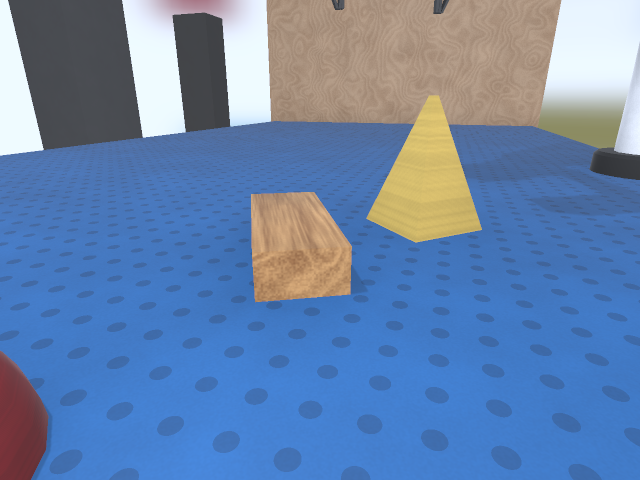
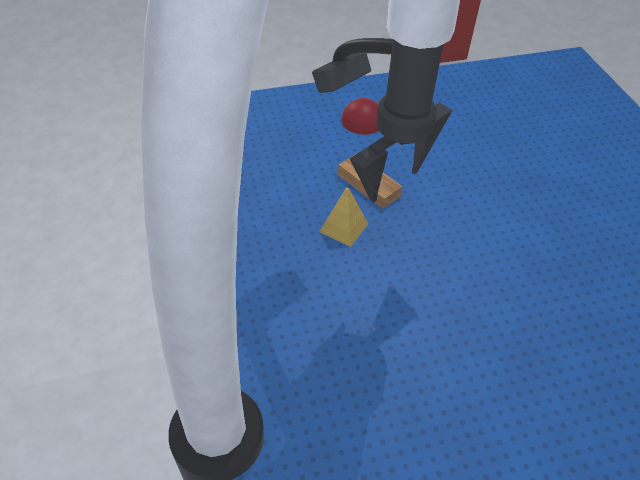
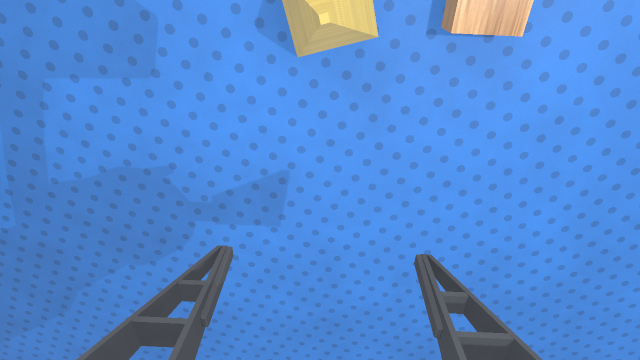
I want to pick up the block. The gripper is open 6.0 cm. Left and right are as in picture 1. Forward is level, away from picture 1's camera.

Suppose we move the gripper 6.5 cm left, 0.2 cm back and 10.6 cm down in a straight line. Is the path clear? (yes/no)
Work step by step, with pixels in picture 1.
Path of the gripper's tip: (389, 11) to (290, 178)
Height above the table: 12.0 cm to 1.4 cm
Nothing is in the way.
Answer: yes
